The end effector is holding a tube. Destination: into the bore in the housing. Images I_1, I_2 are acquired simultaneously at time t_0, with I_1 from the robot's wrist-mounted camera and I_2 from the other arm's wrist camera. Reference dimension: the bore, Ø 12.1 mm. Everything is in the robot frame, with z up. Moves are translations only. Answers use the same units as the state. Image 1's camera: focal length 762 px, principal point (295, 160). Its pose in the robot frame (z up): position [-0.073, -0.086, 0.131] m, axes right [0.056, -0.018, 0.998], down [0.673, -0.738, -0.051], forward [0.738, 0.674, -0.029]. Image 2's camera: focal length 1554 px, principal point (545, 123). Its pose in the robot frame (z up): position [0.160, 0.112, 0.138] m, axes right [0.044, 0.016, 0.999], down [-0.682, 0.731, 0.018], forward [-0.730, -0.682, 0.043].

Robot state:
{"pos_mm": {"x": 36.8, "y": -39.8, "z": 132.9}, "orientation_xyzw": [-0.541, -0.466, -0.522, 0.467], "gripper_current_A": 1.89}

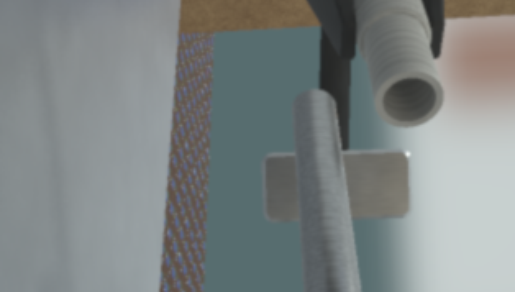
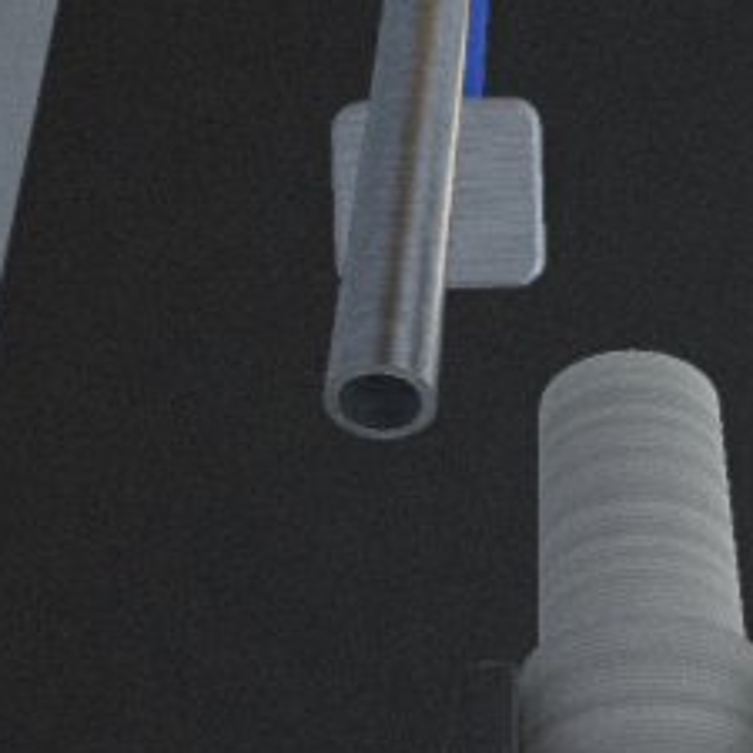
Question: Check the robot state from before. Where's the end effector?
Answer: {"x": 36.8, "y": -39.8, "z": 132.9}
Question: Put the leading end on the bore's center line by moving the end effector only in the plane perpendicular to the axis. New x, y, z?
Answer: {"x": 36.8, "y": -39.4, "z": 154.4}
